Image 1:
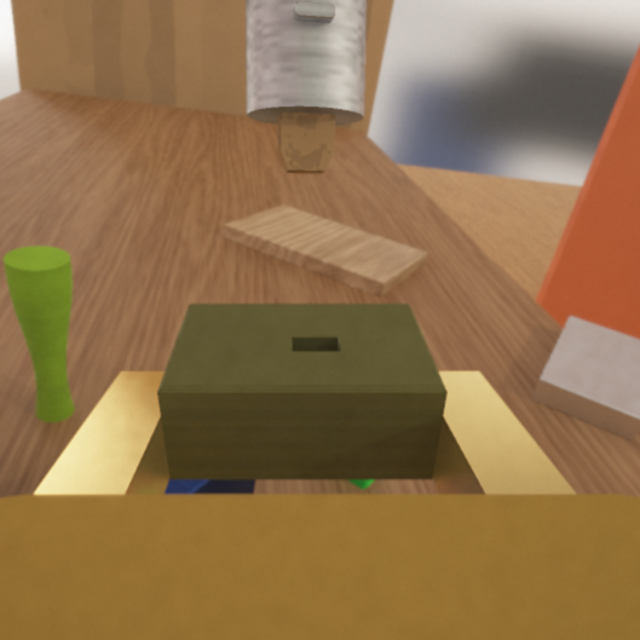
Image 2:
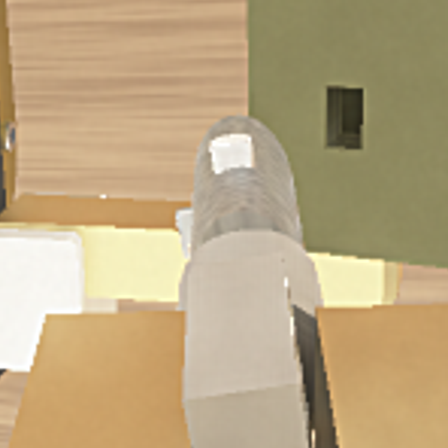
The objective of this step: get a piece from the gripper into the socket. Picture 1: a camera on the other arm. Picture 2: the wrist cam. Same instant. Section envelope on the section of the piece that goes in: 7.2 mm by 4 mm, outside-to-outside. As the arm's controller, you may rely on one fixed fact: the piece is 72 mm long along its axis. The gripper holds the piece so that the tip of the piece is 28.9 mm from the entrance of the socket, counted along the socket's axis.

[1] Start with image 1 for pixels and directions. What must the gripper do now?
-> Tilt the piece's tail end 21° toward the camera, pivoting on its tip. Roll it 8° clockwise, as seen from its tail end. Move the piece 0.002 m right and 0.003 m away from the camera. Then push it straight in.
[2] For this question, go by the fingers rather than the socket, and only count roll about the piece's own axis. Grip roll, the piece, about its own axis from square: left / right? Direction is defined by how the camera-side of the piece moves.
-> right
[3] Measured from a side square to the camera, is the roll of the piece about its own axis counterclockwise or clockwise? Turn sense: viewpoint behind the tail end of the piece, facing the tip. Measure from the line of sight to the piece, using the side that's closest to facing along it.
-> counterclockwise
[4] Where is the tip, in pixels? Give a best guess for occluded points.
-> (305, 171)
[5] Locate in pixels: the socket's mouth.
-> (315, 343)
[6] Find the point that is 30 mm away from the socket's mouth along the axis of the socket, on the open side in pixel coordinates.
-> (320, 159)
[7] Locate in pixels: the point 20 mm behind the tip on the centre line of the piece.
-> (306, 14)
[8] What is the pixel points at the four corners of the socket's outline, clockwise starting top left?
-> (291, 336), (338, 336), (340, 350), (291, 350)
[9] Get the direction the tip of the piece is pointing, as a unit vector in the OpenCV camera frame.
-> [0.00, 0.99, 0.16]
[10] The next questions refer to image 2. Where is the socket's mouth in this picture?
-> (343, 118)
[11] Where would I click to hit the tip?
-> (242, 166)
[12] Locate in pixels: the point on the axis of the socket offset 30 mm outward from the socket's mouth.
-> (266, 191)
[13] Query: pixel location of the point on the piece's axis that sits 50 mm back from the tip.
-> (255, 371)
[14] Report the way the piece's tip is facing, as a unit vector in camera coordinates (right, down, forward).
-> [0.00, -0.36, 0.93]
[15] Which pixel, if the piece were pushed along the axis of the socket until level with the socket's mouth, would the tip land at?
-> (321, 100)
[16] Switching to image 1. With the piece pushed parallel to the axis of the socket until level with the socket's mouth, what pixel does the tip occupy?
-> (302, 352)
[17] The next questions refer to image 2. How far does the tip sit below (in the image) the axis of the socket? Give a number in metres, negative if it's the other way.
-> -0.002
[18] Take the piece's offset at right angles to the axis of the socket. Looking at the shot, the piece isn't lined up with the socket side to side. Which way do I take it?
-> Right
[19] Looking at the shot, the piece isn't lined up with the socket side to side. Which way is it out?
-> Left
